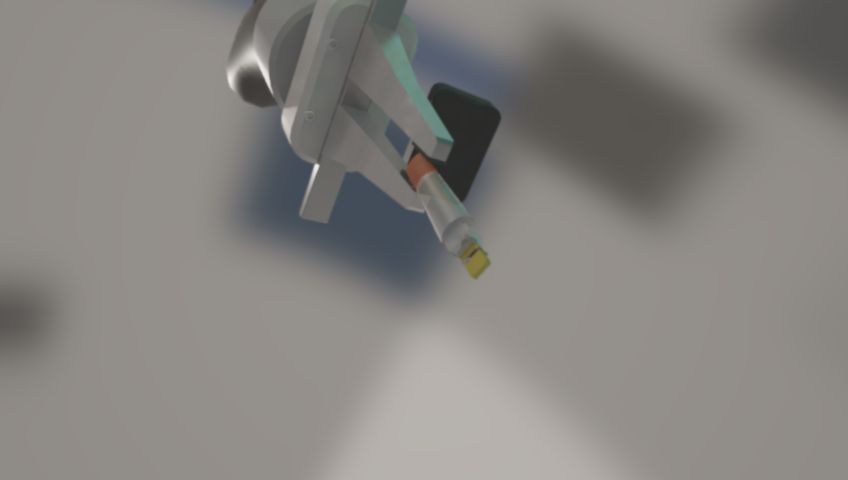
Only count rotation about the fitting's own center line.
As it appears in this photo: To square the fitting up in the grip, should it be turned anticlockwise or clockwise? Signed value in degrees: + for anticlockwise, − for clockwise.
16
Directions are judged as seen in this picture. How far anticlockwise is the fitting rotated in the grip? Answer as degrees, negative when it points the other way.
-16
